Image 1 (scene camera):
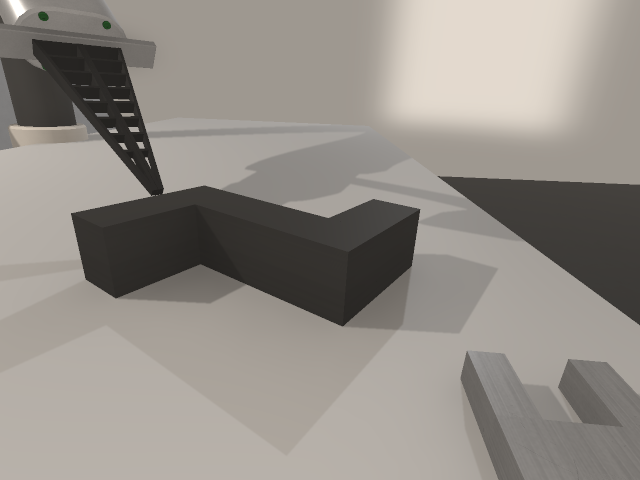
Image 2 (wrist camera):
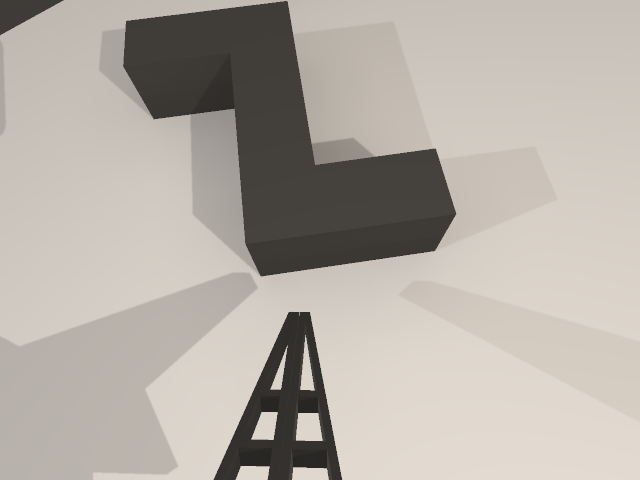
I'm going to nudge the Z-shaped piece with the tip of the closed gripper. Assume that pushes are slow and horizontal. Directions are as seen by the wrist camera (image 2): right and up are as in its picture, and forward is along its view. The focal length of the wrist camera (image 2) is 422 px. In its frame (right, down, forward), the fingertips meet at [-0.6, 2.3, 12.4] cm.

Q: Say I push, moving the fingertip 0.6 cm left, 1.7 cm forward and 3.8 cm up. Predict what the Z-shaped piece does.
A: It slides along with almost no turn.

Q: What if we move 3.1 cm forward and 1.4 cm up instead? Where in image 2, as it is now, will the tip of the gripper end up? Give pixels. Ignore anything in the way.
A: [303, 265]
